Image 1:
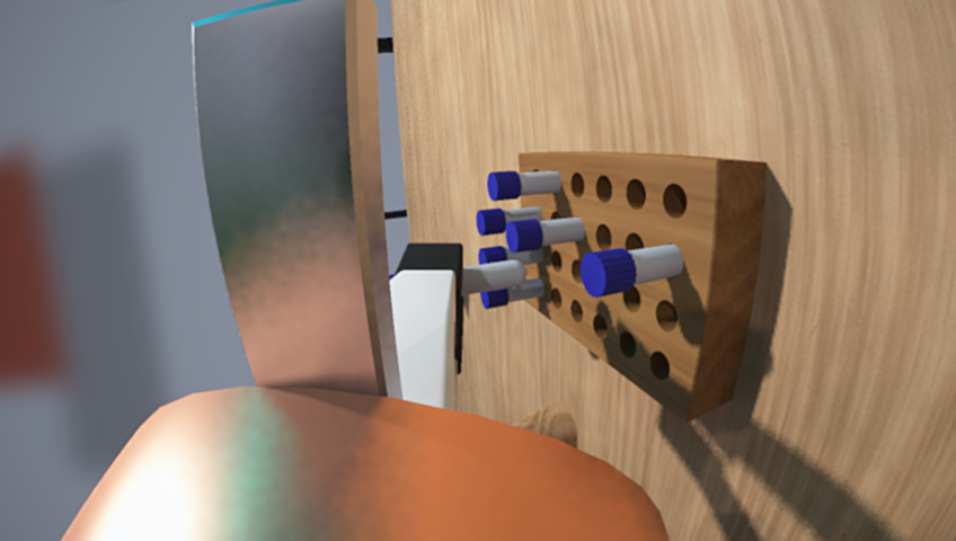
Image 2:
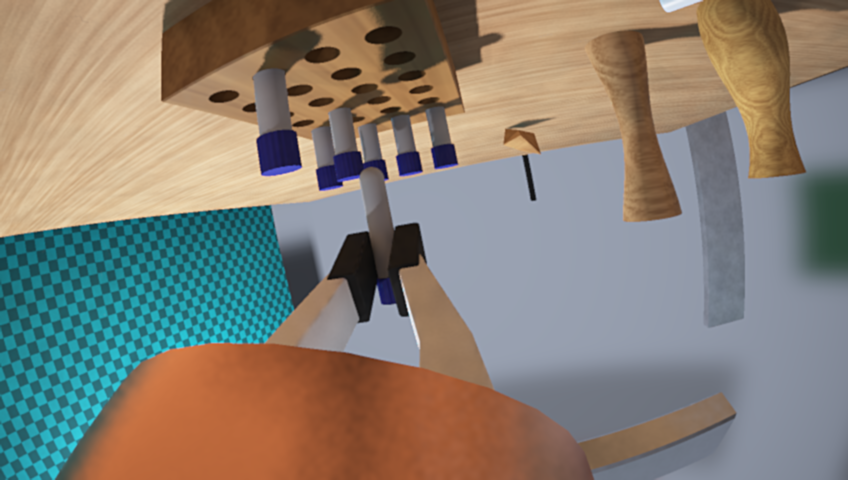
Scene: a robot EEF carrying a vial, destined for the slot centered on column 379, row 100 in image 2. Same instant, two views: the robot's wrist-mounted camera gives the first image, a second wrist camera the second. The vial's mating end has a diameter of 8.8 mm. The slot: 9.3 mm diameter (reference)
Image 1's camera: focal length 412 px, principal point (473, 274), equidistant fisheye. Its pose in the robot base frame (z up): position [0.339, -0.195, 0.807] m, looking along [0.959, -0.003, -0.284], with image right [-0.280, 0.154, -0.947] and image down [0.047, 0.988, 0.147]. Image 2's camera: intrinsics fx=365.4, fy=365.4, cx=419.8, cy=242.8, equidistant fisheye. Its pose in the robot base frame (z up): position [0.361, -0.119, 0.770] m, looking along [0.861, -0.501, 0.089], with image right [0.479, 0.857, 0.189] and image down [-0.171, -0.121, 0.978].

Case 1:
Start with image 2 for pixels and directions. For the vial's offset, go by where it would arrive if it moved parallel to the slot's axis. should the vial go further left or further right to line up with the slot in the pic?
further right
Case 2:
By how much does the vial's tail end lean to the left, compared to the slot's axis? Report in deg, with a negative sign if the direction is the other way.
0
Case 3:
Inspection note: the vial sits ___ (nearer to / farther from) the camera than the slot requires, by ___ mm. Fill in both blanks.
Nearer to, 6 mm
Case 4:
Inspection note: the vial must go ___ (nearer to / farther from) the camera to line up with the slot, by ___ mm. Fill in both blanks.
Farther from, 6 mm
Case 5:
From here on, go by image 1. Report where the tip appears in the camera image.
(525, 271)
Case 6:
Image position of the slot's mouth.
(577, 271)
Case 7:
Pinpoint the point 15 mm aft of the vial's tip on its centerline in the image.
(483, 278)
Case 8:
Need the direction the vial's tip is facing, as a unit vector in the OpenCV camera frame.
[0.95, -0.15, 0.28]
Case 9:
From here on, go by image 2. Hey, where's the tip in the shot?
(369, 167)
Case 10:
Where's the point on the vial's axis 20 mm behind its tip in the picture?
(380, 223)
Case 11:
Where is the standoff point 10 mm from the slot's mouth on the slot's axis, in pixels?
(383, 125)
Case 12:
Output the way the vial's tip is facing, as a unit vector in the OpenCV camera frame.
[-0.19, -0.98, -0.09]
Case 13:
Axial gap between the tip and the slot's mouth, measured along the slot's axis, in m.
0.026 m
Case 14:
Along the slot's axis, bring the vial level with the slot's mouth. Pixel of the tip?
(357, 99)
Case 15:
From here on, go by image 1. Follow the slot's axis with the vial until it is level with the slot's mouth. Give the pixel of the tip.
(589, 261)
